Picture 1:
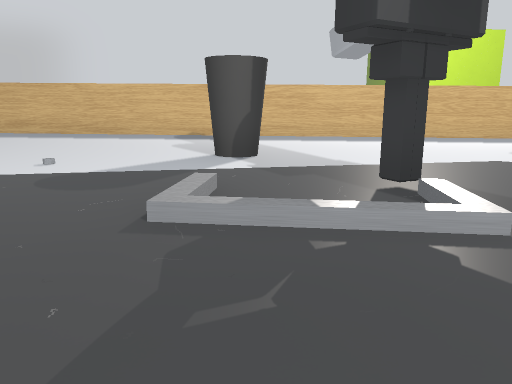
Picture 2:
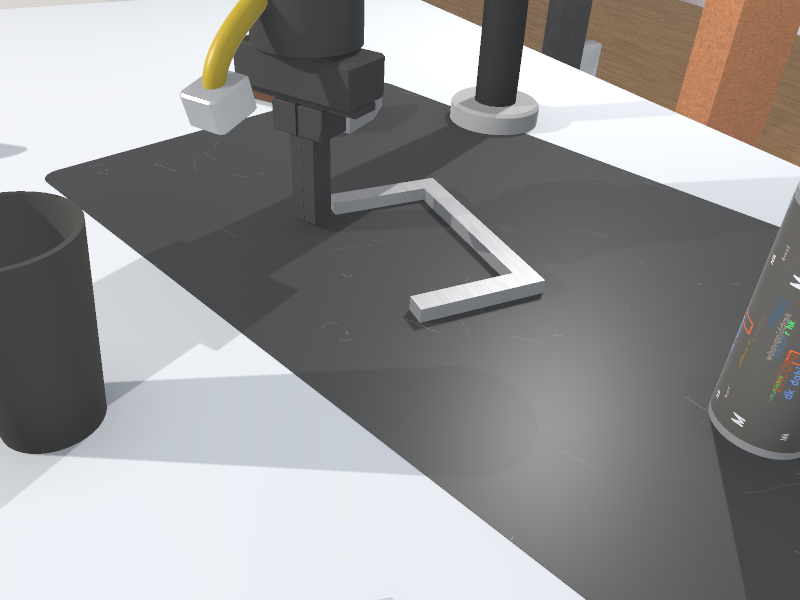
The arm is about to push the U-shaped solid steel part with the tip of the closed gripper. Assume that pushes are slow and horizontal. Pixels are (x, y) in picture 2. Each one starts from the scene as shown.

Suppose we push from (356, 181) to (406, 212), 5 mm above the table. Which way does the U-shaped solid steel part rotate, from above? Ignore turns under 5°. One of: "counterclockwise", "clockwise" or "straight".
straight

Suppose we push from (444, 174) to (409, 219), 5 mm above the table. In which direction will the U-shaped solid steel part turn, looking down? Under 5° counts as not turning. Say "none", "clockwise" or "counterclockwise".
counterclockwise

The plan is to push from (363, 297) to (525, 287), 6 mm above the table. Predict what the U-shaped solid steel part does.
It slides, and turns counterclockwise by about 30° (seen from above).

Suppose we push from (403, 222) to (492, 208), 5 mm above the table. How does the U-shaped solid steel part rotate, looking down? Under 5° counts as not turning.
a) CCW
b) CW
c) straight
b

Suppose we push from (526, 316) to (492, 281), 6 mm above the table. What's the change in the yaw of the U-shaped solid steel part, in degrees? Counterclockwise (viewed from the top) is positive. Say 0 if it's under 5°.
0

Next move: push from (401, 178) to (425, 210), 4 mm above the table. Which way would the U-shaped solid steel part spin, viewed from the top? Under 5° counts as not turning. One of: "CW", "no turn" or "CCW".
no turn
